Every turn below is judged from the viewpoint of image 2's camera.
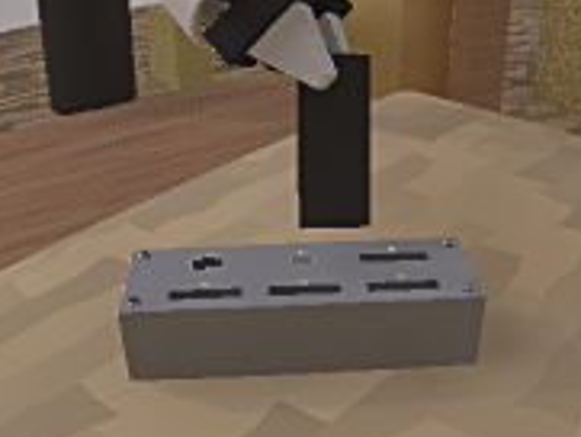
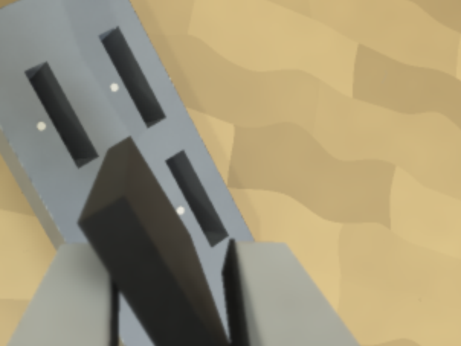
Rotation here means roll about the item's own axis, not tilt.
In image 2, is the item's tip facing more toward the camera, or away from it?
Away

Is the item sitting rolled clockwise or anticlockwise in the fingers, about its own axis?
Anticlockwise
